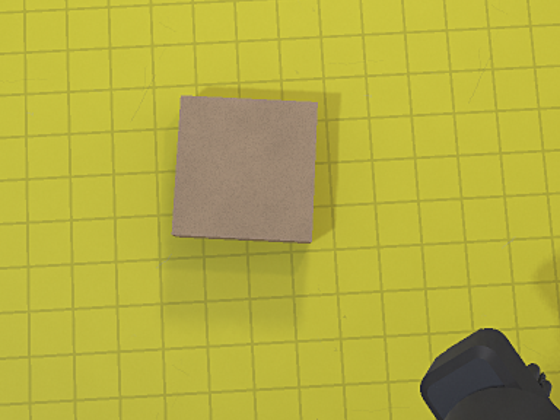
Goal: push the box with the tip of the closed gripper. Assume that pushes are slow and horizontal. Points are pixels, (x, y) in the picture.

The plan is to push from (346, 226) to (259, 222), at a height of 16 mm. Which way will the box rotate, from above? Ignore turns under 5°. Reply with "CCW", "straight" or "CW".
CW

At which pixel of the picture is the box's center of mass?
(246, 170)

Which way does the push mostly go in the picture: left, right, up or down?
left
